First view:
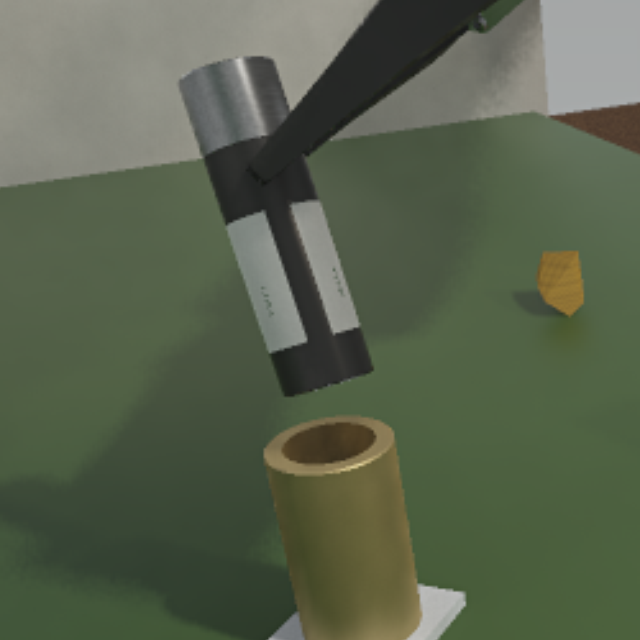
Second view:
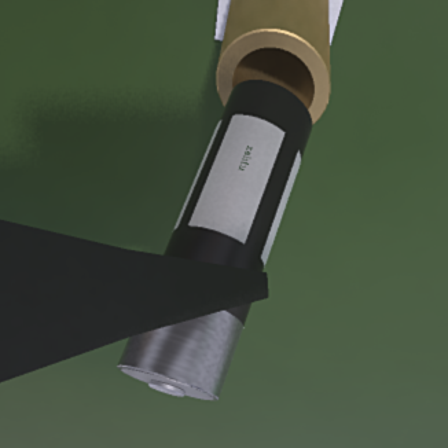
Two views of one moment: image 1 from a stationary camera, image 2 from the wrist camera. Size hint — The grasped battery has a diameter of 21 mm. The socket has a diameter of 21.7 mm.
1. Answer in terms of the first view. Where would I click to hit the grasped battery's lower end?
(329, 384)

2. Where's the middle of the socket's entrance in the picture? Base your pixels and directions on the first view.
(329, 442)

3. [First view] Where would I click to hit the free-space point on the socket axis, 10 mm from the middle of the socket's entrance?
(321, 403)

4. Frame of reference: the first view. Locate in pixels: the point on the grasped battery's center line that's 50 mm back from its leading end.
(256, 164)

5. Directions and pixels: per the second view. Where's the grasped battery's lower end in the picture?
(271, 113)

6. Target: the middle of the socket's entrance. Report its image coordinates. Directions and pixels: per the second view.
(273, 88)

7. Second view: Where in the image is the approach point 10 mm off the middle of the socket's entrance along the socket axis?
(271, 111)

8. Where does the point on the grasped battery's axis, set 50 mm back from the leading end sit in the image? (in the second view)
(201, 297)

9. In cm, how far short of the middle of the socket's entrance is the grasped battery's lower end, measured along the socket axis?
1.50 cm

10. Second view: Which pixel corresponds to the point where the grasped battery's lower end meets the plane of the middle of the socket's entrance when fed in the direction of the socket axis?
(274, 78)

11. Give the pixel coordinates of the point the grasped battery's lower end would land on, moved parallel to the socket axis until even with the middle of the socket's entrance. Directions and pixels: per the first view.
(340, 443)

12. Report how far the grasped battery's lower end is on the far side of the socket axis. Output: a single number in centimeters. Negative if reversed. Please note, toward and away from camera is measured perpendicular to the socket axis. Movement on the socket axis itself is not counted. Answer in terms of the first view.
-0.15

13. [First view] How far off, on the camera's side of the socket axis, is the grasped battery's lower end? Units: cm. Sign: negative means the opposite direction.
+0.15

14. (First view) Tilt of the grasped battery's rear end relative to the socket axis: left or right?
Left

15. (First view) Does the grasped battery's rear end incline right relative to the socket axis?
No

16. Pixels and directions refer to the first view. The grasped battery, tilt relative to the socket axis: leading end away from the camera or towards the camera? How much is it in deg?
Towards, 20°
